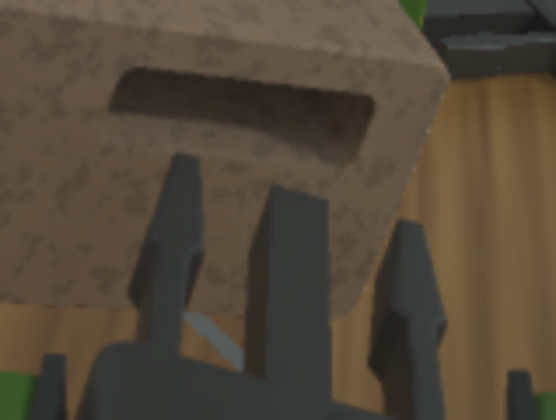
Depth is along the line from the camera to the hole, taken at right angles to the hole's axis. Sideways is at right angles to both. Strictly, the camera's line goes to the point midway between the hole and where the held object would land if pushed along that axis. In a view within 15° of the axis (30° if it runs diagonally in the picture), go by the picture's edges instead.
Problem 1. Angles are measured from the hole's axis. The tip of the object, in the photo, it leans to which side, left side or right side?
right

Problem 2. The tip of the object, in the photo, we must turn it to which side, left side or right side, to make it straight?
left

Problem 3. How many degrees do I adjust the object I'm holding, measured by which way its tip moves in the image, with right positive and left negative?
-17°

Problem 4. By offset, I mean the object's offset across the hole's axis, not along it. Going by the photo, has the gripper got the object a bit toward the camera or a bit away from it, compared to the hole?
A bit away from the camera, 1.9 mm.

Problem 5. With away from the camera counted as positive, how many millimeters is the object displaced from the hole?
1.9 mm

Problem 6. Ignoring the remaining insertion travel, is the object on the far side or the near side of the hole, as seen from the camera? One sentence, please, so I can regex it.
It is on the far side.

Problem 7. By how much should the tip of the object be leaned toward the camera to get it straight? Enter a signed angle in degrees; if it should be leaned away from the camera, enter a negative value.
14°

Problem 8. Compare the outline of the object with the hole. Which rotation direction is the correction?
Clockwise

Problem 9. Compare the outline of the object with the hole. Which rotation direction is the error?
Counterclockwise
